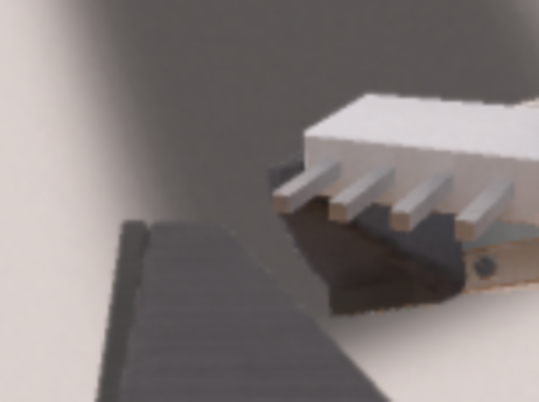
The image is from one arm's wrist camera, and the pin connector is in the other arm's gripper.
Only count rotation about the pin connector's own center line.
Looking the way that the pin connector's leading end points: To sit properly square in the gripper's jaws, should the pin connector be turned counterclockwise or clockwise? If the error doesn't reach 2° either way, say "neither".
clockwise
